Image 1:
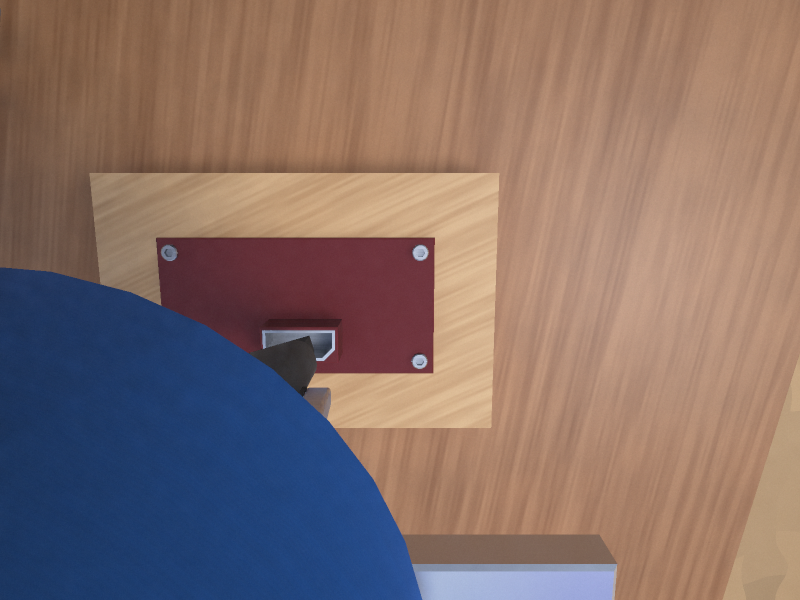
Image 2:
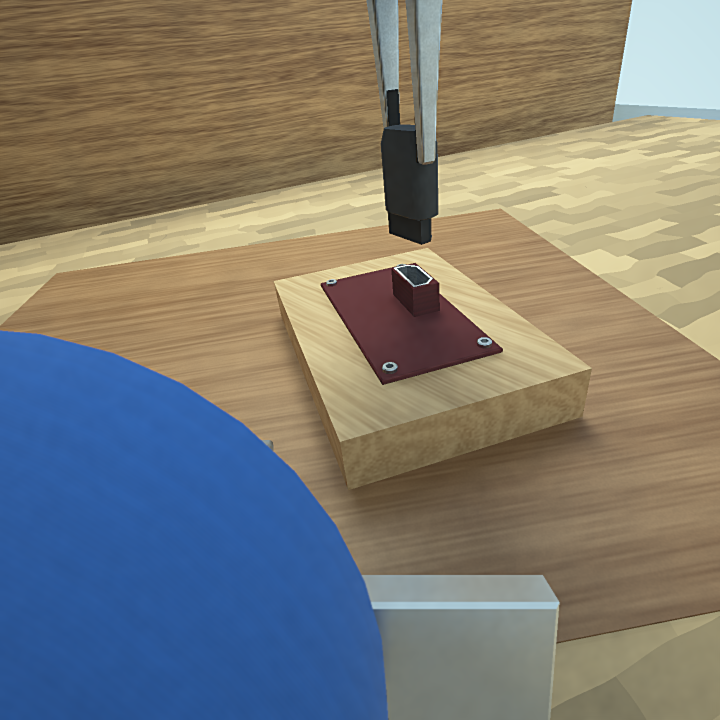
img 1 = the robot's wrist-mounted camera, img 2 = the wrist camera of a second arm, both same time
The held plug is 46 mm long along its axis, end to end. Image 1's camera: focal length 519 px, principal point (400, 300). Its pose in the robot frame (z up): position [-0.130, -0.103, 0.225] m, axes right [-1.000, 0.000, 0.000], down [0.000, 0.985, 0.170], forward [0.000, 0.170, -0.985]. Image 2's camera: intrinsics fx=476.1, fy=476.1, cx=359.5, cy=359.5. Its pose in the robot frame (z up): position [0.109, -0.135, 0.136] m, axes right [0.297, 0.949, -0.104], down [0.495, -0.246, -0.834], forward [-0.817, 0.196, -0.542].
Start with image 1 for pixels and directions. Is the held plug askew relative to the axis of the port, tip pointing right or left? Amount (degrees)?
0°
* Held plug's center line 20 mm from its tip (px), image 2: (410, 192)
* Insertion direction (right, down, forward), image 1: [0.00, -0.17, 0.99]
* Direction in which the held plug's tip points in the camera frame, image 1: [0.00, -0.17, 0.99]
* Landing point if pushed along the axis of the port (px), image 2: (414, 276)
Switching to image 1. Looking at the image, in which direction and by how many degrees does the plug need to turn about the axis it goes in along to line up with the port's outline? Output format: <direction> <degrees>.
clockwise 16
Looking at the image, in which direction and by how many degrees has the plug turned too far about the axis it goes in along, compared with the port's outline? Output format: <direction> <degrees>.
counterclockwise 16
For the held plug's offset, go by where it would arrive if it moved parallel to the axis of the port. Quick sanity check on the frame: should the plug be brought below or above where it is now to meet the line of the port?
Below
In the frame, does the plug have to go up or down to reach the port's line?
It has to go down in the frame.
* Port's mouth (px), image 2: (414, 274)
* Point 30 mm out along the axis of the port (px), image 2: (411, 212)
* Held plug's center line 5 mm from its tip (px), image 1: (275, 362)
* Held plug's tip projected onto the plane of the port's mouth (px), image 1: (291, 342)
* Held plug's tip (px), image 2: (412, 236)
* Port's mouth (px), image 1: (298, 345)
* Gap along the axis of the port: 20 mm
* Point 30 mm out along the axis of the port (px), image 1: (280, 370)
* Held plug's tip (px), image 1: (279, 358)
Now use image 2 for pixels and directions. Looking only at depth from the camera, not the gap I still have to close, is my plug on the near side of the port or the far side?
It's on the near side.
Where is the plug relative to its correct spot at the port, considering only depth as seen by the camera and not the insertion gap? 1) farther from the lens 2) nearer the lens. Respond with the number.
2
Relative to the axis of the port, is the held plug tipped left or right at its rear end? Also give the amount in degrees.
0°
